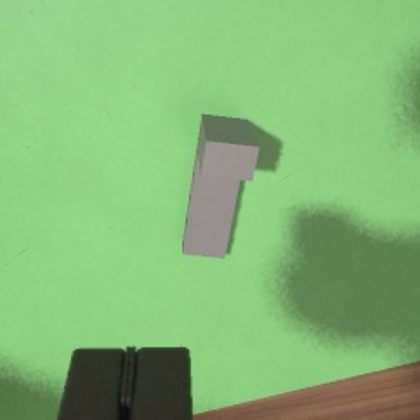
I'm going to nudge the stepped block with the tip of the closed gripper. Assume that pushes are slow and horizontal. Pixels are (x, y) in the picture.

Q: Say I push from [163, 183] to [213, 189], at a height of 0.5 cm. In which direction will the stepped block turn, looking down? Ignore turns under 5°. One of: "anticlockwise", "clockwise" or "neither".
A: anticlockwise
